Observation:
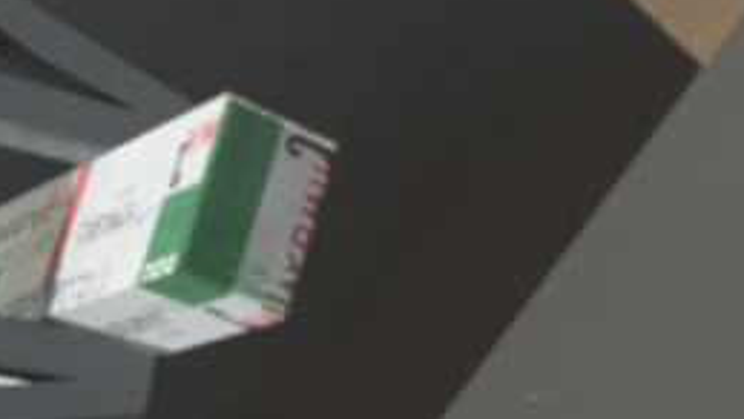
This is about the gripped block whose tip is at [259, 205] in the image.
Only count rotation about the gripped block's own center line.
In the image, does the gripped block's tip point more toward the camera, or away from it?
Toward
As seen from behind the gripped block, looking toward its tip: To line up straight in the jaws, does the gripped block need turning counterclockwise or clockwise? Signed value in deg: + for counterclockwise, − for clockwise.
-5
